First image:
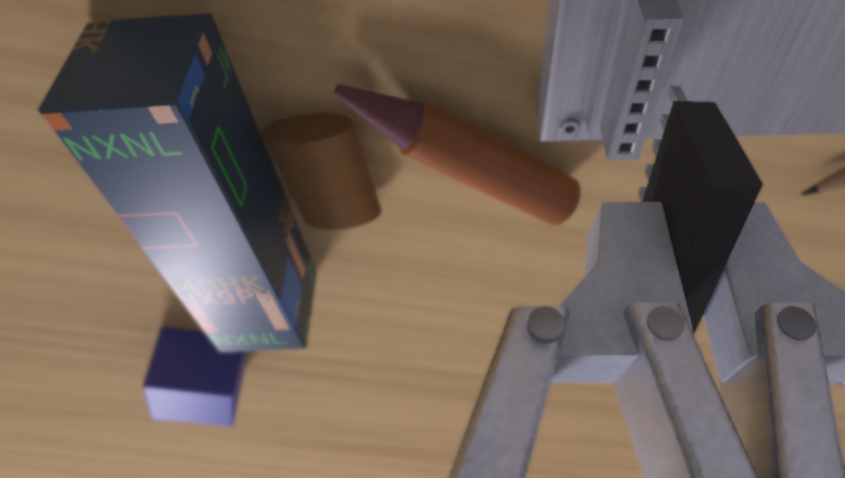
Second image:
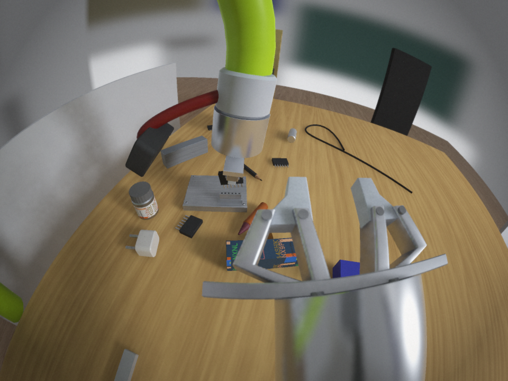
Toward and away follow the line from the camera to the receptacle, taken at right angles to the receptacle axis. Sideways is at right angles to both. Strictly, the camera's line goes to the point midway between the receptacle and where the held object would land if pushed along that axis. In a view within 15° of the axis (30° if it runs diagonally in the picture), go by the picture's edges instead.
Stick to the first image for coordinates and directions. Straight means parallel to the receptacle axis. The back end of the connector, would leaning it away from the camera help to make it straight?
Yes
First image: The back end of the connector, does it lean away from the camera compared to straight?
No
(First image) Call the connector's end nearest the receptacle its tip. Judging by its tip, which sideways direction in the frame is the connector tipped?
Left
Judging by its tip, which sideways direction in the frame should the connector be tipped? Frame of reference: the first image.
Right
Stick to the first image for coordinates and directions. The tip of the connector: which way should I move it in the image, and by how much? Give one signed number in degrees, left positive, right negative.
-3.1°
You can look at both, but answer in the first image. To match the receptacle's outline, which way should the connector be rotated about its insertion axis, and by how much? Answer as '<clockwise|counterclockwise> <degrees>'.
counterclockwise 2.8
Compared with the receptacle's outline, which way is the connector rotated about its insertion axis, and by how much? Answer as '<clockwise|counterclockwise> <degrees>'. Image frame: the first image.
clockwise 2.8
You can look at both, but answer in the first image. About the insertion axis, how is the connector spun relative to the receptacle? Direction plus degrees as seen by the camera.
CW 2.8°
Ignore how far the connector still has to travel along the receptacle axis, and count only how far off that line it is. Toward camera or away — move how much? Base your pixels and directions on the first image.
4.0 mm toward the camera.
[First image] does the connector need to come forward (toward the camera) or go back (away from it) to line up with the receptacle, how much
forward, 4.0 mm
